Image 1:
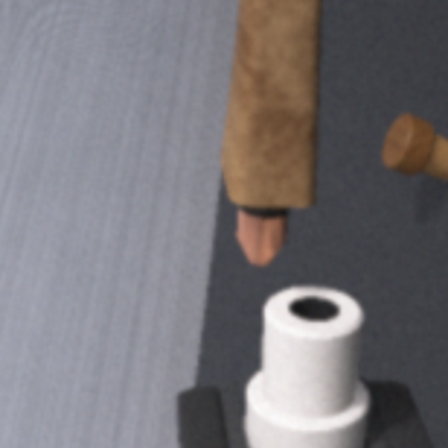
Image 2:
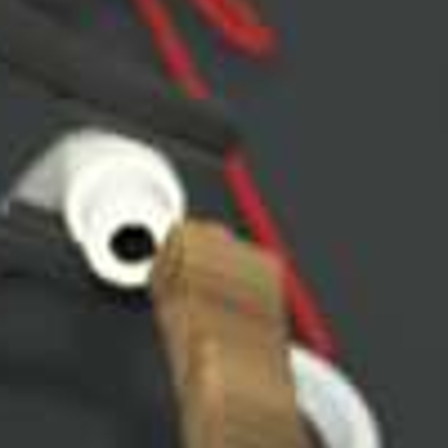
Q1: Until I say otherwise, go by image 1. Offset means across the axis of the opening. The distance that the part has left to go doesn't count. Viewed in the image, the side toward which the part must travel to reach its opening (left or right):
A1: Right
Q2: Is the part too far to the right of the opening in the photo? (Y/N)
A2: N
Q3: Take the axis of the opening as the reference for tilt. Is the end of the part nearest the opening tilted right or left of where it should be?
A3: left
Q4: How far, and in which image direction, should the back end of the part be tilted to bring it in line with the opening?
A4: 3° to the left
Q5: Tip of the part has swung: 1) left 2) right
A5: 1
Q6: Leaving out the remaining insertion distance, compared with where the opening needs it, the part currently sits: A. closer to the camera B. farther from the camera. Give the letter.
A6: B
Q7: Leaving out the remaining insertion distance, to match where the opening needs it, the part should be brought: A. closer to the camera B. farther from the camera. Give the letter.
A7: A
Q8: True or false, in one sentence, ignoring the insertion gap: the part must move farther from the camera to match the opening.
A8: False, it must not move farther from the camera.
